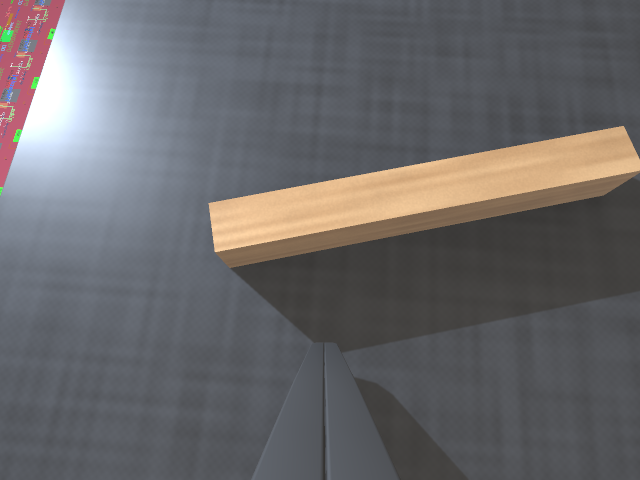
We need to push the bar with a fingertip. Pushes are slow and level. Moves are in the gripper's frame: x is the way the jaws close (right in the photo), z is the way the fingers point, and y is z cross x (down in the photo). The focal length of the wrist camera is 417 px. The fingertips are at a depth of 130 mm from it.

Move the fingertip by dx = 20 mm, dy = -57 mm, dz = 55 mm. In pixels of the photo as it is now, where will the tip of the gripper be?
(375, 130)

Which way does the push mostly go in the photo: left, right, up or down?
up

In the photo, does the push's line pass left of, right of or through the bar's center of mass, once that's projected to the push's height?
Left of it

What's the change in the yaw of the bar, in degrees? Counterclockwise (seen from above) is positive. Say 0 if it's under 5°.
-35
